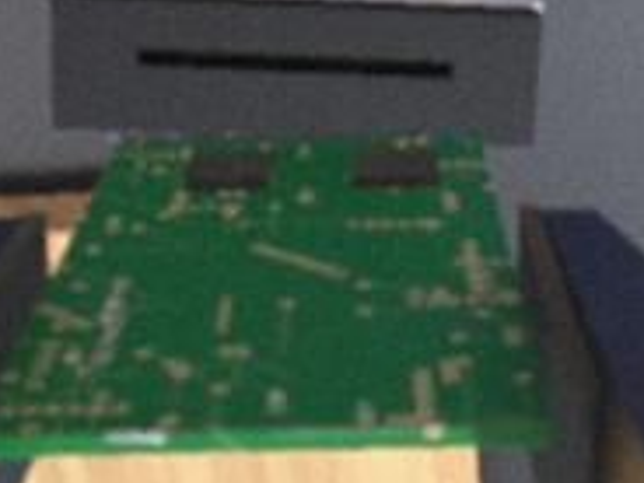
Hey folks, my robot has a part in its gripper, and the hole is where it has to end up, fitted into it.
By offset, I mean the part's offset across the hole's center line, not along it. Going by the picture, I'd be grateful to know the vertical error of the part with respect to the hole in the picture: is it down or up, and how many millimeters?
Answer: Down, 2.4 mm
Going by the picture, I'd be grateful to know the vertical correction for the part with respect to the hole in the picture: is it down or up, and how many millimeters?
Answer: Up, 2.4 mm
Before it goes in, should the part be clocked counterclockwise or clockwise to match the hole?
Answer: clockwise
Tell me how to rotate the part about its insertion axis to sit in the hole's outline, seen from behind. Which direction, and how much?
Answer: Clockwise, 3 degrees
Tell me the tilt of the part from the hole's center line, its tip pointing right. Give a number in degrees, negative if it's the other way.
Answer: 0
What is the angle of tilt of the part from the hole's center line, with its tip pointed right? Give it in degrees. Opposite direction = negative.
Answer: 0
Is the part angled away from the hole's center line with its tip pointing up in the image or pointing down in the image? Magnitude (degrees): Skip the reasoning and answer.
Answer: Up, 2°
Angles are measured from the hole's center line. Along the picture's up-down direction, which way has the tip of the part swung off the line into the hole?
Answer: Upward
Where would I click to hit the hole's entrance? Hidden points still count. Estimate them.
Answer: (296, 64)
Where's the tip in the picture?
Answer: (300, 139)
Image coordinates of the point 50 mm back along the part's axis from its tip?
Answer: (277, 334)
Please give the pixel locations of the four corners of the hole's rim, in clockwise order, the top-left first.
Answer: (136, 48), (454, 61), (453, 79), (136, 66)
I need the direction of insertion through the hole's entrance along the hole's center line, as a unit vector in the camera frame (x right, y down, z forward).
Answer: [-0.03, -0.31, 0.95]
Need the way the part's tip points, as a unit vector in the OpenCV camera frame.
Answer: [-0.04, -0.34, 0.94]
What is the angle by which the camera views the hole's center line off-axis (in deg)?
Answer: 11°
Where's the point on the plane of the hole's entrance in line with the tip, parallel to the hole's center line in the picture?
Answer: (309, 86)
